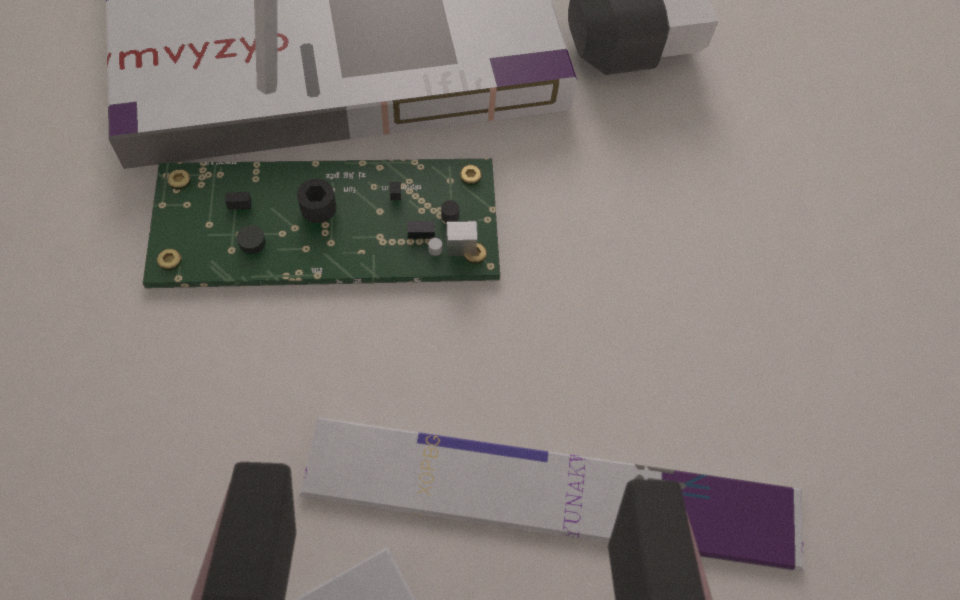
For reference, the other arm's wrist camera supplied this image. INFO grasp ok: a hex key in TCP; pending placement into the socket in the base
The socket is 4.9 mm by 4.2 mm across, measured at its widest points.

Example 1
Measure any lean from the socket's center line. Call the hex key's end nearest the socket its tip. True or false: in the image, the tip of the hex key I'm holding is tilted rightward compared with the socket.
False
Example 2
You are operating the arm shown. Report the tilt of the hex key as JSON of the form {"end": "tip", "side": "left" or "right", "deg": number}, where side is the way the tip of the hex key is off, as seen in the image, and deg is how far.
{"end": "tip", "side": "left", "deg": 7.9}
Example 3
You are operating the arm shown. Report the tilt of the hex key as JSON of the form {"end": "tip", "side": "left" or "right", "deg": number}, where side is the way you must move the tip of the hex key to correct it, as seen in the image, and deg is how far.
{"end": "tip", "side": "right", "deg": 7.9}
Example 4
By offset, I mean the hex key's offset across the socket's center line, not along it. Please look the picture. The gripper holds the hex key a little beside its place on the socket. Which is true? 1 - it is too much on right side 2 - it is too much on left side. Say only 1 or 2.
2
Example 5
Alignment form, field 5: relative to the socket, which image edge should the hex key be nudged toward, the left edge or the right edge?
Right edge
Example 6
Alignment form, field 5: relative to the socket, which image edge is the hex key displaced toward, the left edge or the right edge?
Left edge
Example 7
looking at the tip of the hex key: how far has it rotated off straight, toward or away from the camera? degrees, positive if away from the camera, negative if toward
+5.5°
